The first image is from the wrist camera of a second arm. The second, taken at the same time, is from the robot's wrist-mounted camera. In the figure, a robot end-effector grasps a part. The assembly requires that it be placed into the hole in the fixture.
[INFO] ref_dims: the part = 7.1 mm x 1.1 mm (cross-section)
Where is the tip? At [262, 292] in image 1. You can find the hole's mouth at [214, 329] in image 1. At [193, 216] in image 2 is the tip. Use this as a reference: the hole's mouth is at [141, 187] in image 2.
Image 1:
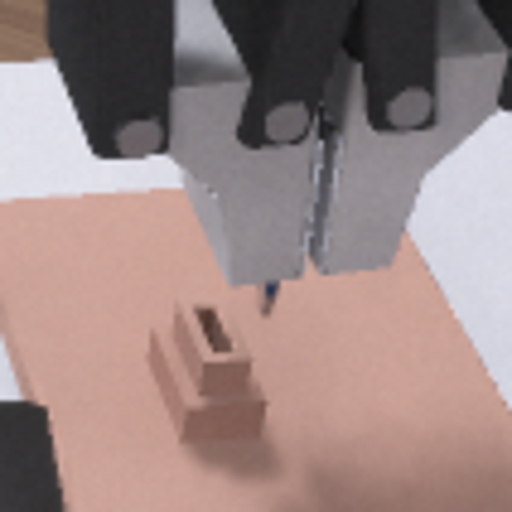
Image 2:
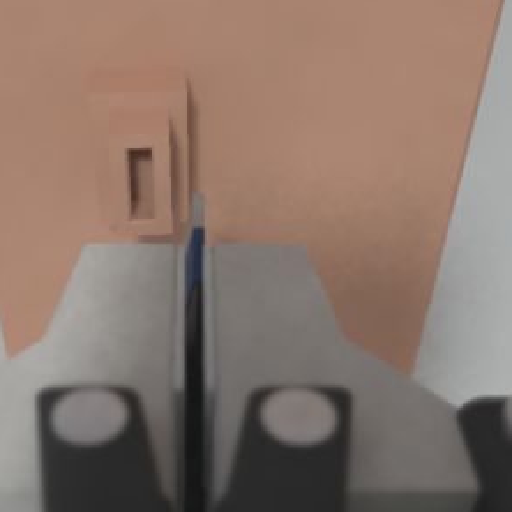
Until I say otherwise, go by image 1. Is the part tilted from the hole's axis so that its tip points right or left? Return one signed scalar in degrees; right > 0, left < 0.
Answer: -4
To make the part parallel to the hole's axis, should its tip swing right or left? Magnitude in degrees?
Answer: Right, 4°
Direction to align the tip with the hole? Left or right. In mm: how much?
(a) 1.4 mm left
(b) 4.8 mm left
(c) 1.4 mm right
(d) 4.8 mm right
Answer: b
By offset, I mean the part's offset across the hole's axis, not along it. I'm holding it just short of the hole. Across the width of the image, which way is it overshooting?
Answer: To the right.
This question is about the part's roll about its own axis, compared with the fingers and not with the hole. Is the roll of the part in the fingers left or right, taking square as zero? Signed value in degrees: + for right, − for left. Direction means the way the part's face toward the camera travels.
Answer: -9
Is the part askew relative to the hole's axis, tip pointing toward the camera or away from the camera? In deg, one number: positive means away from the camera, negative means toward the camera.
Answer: 18
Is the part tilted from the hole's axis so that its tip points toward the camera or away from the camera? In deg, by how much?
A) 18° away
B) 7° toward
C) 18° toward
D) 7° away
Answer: A
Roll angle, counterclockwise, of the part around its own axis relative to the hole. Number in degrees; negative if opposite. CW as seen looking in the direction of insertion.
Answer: -8
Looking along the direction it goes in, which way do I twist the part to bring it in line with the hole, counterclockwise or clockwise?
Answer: Twist it 8° counterclockwise.
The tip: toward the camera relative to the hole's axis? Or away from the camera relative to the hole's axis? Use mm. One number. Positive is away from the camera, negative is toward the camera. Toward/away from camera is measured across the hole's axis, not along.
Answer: 1.6
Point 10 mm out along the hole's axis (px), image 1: [226, 259]
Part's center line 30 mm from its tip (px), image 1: [315, 121]
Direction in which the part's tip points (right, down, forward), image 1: [-0.06, 0.41, 0.91]
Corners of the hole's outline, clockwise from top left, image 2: [127, 151], [151, 150], [155, 220], [132, 221]
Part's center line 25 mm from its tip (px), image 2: [194, 451]
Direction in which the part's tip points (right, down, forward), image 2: [0.00, -0.88, 0.48]
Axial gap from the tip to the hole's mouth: 5.2 mm
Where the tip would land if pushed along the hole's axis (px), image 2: [190, 188]
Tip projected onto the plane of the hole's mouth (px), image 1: [255, 327]
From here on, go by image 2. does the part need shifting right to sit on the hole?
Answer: no
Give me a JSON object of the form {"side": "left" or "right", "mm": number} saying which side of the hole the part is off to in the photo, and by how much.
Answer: {"side": "right", "mm": 5.0}
